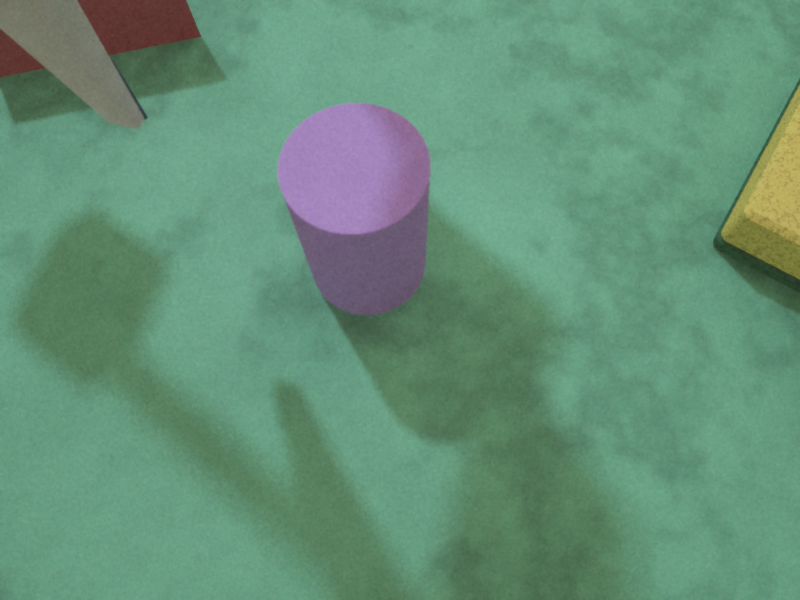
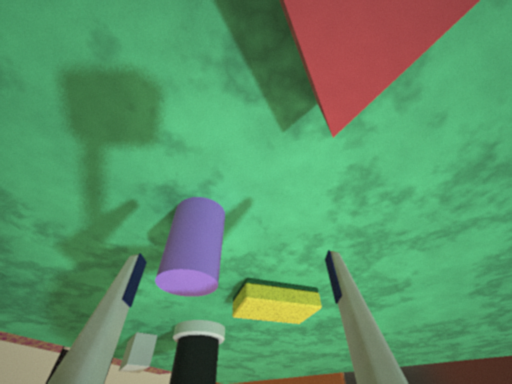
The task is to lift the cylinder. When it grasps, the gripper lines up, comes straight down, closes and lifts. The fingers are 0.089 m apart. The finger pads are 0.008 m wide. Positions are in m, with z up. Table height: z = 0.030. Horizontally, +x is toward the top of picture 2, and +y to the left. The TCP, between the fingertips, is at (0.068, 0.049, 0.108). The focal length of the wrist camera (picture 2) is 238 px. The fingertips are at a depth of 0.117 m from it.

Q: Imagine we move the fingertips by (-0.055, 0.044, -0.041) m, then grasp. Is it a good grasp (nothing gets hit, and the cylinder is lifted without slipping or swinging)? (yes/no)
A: yes
